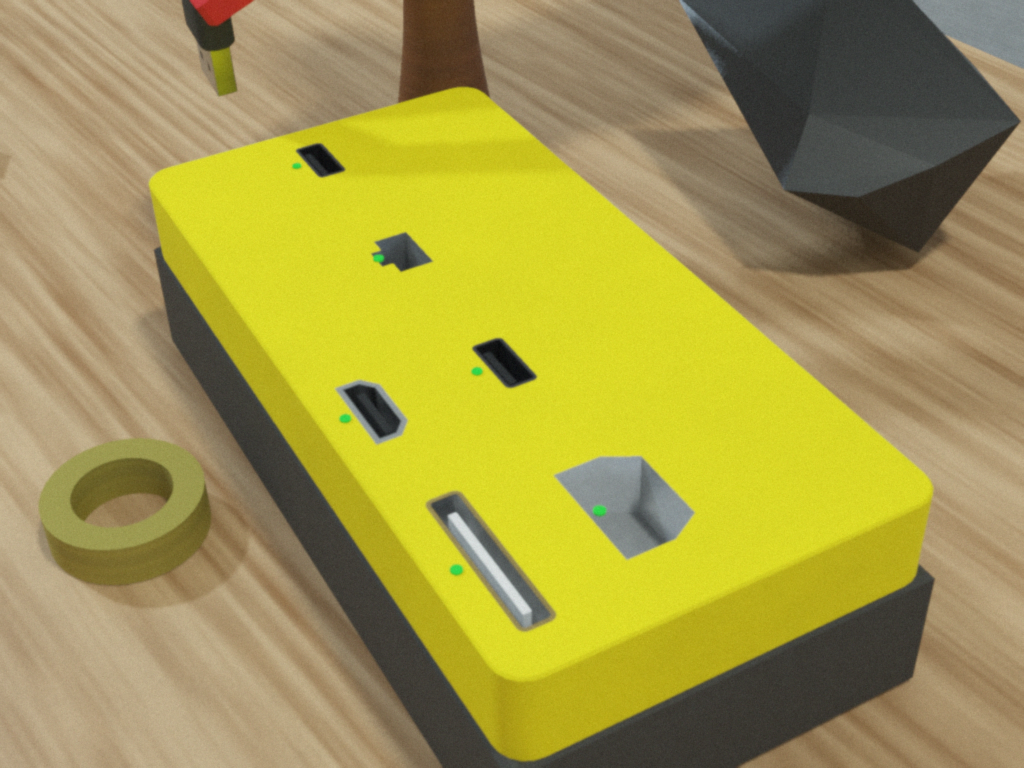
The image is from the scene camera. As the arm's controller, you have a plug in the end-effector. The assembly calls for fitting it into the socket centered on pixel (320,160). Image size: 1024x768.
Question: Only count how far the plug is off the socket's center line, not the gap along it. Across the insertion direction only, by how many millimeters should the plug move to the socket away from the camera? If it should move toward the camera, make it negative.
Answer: -32.3 mm

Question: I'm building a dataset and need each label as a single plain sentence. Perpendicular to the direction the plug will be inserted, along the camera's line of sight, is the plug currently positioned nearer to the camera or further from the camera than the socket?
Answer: It is positioned further from the camera.

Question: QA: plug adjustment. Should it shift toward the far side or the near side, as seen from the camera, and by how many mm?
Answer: Near side, 32.3 mm

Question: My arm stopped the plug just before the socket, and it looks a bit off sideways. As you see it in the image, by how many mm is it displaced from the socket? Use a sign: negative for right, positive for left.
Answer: +18.6 mm

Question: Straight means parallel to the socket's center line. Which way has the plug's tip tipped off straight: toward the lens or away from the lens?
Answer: Away from the lens, by 6°.

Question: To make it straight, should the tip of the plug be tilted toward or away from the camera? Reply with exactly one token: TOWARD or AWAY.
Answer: TOWARD

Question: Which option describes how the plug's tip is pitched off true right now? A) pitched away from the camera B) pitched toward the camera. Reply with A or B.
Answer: A

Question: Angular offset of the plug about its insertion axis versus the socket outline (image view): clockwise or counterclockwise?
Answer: clockwise

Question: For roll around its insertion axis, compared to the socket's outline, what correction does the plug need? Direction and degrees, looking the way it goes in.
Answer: Counterclockwise 3°

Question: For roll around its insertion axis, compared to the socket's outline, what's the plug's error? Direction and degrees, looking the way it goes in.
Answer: Clockwise 3°
